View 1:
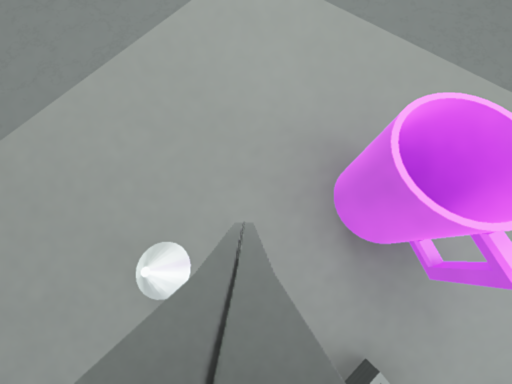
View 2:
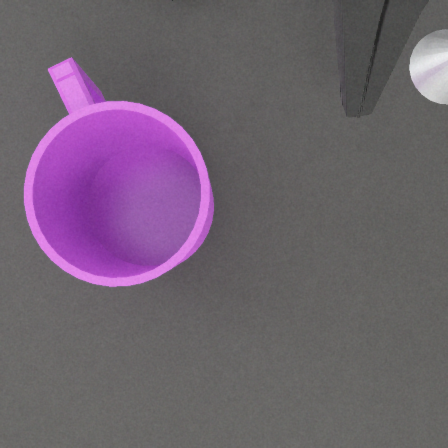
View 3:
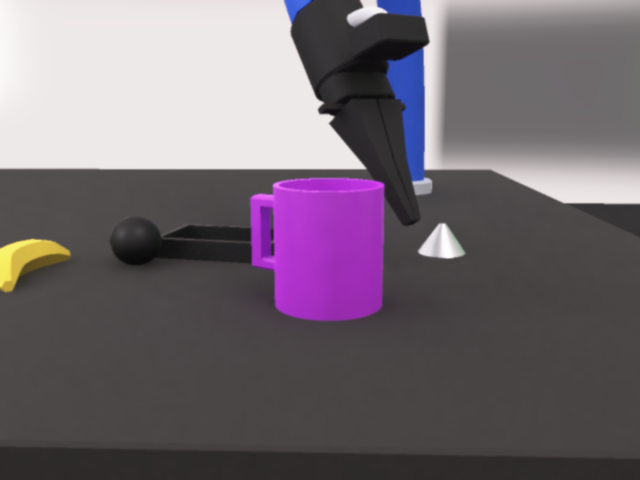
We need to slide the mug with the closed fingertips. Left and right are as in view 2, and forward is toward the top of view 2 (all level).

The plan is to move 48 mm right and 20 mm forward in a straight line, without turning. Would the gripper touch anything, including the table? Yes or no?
No
